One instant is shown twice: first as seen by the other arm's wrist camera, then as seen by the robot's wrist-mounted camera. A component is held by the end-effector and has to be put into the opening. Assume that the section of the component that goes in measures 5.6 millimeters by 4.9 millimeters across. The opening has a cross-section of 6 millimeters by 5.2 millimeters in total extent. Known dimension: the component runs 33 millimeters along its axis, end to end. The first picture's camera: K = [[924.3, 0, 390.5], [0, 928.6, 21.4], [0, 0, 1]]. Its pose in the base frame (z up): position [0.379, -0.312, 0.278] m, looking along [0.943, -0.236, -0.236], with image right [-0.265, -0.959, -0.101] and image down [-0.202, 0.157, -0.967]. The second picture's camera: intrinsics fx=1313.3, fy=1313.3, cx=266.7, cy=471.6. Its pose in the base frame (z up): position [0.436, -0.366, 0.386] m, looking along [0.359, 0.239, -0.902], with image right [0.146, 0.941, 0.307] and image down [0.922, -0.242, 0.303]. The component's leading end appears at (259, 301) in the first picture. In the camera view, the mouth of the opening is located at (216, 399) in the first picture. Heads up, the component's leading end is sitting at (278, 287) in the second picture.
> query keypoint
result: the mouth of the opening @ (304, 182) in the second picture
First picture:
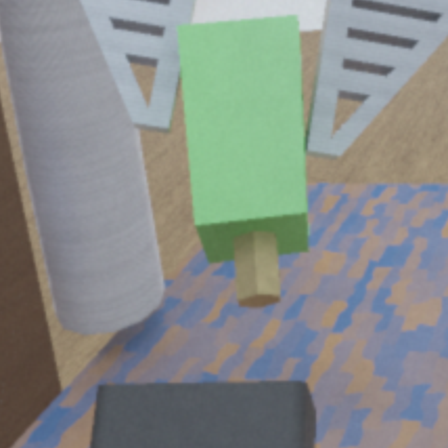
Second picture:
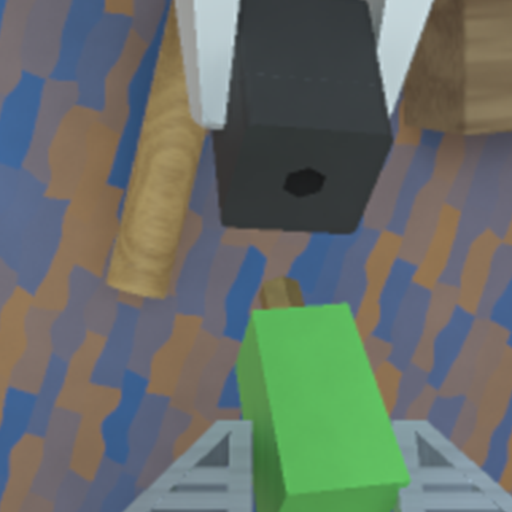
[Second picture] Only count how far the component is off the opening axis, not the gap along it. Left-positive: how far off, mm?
5.1 mm

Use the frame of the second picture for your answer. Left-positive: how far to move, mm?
-5.1 mm
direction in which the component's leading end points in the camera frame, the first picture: [0.14, 0.83, -0.53]

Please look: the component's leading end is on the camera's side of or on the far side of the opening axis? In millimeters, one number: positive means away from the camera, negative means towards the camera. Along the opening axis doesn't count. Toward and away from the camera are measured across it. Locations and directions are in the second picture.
6.2

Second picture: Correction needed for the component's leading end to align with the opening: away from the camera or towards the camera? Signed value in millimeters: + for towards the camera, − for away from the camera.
6.2

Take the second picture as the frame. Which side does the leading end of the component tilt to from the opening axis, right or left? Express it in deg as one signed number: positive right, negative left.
-6
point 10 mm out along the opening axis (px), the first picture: (223, 297)
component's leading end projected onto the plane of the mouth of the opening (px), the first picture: (253, 409)
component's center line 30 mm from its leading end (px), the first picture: (244, 71)

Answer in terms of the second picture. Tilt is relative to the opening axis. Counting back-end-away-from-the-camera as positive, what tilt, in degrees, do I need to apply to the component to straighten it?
-4 degrees
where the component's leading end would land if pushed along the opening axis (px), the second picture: (270, 218)
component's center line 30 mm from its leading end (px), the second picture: (328, 494)
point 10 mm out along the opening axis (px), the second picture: (312, 244)
